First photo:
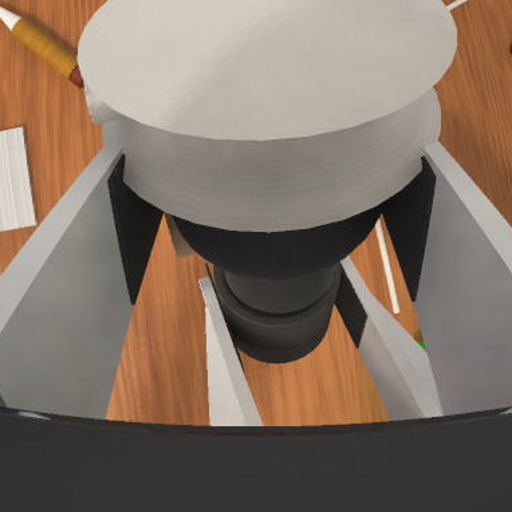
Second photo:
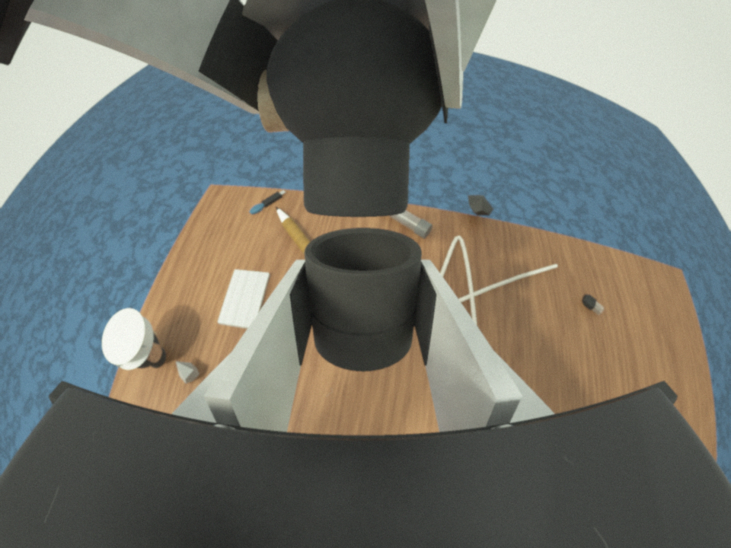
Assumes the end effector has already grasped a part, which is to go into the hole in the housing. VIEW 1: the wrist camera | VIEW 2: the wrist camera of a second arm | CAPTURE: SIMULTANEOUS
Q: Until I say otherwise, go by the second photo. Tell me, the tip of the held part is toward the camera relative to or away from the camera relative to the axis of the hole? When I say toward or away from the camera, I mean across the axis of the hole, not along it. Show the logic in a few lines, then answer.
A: The second photo: tip at (355, 209), hole at (363, 246)
The first photo: tip at (279, 268), hole at (277, 266)
Let g be the gap along the axis, d the offset away from the second photo's camera, and s the offset to the right in the second photo
s ≈ -2.0 mm
In the second photo it looks 9.5 mm out along the axis: 0.92 g + 0.39 d = 9.5
In the first photo it looks -0.4 mm out along the axis: 0.45 g + 0.83 d + 0.32 s = -0.4
Solving: g = 13.2 mm, d = -6.9 mm
Answer: Toward
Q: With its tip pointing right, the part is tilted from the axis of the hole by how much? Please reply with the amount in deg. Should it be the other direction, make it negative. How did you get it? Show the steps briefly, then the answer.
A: Tip at (355, 209)
50 mm back along its center line: (358, 23)
If it were straight, that would be at (355, 13)
The difference has a component of 3.0 px right
At about 4.12 px/mm, that's 3.0 / 4.12 = 0.7 mm
Its back end leans asin(0.7 / 50) = 1° that way, so its tip points left
Answer: -1
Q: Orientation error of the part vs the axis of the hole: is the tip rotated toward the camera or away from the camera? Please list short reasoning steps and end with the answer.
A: Tip at (355, 209)
50 mm back along its center line: (358, 23)
If it were straight, that would be at (355, 13)
The difference has a component of 8.9 px away from the camera
At about 1.26 px/mm, that's 8.9 / 1.26 = 7.1 mm
Its back end leans asin(7.1 / 50) = 8° that way, so its tip points toward the camera
Answer: Toward
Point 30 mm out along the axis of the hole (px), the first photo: (277, 204)
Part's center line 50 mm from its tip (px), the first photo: (270, 99)
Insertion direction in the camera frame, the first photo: [0.02, 0.63, 0.78]
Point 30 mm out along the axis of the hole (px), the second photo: (363, 142)
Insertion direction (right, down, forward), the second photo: [0.00, 0.88, 0.47]
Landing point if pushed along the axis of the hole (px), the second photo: (356, 256)
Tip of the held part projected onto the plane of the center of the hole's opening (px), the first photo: (279, 291)
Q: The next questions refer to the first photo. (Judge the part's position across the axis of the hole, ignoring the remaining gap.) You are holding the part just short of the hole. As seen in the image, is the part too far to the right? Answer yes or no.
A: Yes
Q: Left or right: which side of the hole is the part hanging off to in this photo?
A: right
